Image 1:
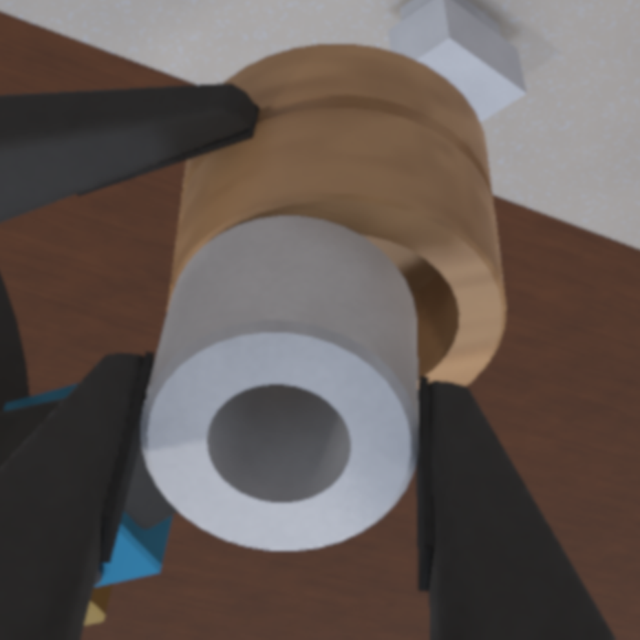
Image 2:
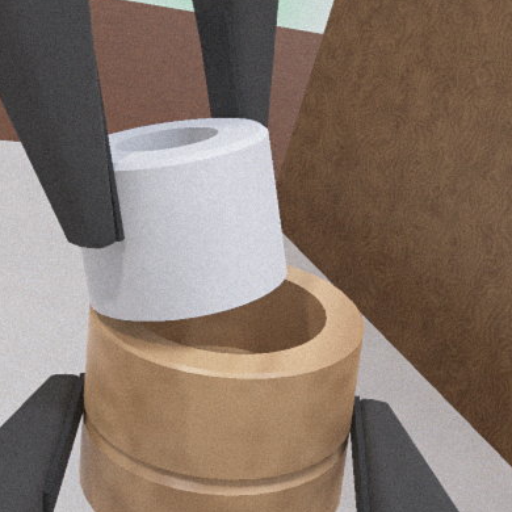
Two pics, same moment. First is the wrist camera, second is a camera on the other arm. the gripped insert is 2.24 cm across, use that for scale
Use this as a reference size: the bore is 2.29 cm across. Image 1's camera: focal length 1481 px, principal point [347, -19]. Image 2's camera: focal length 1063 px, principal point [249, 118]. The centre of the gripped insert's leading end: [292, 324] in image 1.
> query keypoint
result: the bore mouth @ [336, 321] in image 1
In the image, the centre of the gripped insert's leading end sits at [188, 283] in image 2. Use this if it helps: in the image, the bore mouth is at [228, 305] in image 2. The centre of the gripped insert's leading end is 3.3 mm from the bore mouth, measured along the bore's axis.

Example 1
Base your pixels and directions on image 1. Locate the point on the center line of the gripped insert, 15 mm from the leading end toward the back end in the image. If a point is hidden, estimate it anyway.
[280, 430]
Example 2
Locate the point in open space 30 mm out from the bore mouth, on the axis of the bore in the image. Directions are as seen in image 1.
[335, 618]
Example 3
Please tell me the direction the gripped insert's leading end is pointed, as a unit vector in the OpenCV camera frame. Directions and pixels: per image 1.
[0.03, -0.36, 0.93]
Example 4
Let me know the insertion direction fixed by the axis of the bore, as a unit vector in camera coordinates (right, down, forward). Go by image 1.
[0.00, -0.57, 0.82]
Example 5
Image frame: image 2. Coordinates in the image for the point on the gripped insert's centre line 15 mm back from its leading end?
[169, 154]
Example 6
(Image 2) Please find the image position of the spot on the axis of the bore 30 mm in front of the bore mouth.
[253, 52]
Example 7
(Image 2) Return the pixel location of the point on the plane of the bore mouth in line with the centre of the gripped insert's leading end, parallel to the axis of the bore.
[186, 309]
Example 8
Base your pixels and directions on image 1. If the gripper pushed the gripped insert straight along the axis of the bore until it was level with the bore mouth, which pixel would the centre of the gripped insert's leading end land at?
[293, 297]
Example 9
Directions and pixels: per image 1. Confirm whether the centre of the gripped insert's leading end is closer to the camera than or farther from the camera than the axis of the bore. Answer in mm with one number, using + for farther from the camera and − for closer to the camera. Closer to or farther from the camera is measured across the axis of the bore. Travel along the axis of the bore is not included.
-3.1
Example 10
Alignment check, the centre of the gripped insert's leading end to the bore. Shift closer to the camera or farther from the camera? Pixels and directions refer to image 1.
Farther
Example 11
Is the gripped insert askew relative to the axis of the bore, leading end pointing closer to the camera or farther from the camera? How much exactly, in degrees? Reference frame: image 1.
Farther, 14 degrees
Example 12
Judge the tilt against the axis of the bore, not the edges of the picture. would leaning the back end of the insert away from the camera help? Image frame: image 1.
yes
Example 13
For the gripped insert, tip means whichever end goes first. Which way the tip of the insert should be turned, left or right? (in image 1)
It should be turned to the left.
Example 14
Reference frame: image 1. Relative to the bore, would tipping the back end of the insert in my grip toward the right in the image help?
Yes
